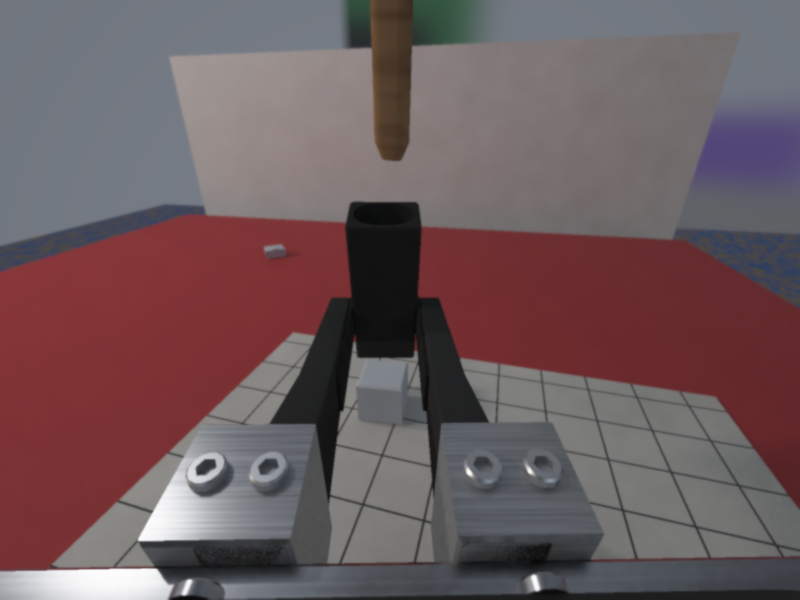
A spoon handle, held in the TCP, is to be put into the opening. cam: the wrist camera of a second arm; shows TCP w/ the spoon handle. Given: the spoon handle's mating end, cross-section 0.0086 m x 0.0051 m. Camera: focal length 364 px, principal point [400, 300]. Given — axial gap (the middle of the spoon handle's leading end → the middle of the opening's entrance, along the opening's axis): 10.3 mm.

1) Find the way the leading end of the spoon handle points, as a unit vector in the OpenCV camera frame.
[-0.01, 0.78, 0.63]

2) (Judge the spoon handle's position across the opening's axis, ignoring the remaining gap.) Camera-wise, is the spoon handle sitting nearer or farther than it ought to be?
farther

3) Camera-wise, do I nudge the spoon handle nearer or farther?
nearer

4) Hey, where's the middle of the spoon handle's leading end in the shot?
[391, 158]

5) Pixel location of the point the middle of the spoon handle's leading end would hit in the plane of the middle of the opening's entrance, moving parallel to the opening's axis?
[391, 197]

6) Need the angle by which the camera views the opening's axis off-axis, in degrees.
64°

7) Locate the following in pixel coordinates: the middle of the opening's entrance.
[383, 213]

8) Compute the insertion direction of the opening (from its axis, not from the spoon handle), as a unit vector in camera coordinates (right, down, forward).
[-0.01, 0.78, 0.63]

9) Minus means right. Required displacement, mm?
2.1 mm

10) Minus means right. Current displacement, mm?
-2.1 mm

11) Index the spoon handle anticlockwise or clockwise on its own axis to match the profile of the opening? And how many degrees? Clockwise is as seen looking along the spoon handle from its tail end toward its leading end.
Anticlockwise, 15°

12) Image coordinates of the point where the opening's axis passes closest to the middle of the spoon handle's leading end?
[383, 172]

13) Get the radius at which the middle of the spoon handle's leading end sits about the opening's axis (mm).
9.7 mm
